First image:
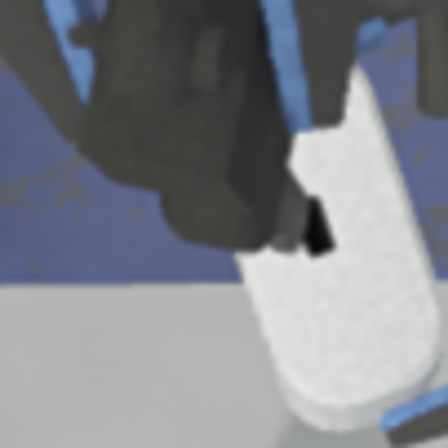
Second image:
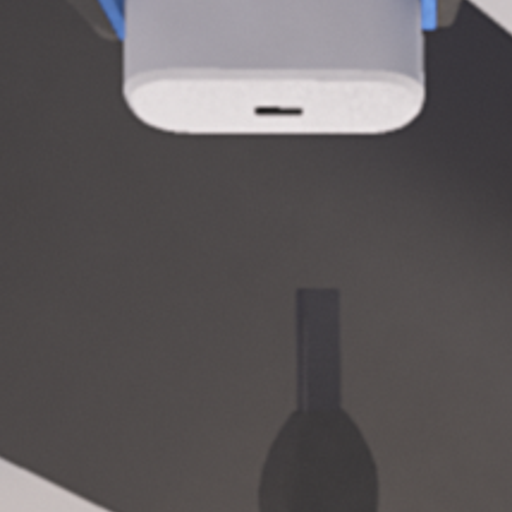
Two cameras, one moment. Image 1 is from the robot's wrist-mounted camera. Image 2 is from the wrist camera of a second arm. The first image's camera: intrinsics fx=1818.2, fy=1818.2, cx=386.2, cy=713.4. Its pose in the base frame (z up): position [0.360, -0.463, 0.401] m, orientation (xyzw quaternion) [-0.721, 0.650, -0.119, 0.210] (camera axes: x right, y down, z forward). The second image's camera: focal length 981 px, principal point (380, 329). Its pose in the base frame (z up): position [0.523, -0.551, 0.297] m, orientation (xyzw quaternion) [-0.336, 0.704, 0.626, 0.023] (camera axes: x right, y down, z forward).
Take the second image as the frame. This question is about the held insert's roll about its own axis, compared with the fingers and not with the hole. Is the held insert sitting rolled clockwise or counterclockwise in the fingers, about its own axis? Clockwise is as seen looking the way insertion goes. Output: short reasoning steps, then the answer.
Across its tip, its midline runs from (299, 288) to (336, 289)
Square in the fingers, that would run from (296, 288) to (339, 289)
So it's rolled about 16° clockwise
Answer: Clockwise
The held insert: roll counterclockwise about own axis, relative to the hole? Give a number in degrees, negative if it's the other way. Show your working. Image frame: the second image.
Across its tip, its midline runs from (299, 288) to (336, 289)
Matched to the hole, that would run from (295, 289) to (340, 288)
So it's rolled about 32° clockwise
Answer: -32
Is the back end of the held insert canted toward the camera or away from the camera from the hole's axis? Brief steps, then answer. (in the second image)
If it were straight, the held insert would be seen about 78° from end-on
It's seen about 86° from end-on
Its back end leans 86 - 78 = 8° away from the camera, so its tip points toward the camera
Answer: Away
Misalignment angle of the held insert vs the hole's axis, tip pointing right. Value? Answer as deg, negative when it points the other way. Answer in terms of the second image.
0
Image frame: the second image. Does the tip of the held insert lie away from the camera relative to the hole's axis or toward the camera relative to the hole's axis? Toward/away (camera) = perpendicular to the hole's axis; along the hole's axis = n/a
Away
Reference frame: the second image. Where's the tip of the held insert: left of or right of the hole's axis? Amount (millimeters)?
5.3 mm right
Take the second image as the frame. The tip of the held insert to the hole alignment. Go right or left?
Left
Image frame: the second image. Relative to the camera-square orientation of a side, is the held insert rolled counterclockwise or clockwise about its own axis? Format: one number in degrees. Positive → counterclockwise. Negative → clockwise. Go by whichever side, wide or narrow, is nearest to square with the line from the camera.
-32
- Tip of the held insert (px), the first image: (291, 223)
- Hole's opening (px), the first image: (313, 226)
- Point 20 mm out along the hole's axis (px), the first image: (310, 173)
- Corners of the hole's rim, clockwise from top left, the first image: (290, 203), (317, 194), (336, 249), (309, 258)
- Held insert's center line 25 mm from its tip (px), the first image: (241, 158)
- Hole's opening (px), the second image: (278, 111)
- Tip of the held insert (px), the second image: (318, 289)
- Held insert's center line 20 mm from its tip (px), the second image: (319, 433)
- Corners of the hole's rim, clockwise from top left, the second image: (254, 106), (301, 107), (301, 116), (255, 115)
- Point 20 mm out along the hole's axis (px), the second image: (279, 251)
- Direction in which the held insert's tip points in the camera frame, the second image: [-0.01, -1.00, 0.03]
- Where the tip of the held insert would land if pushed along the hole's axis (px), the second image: (316, 122)
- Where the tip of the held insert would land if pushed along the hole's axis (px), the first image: (297, 282)
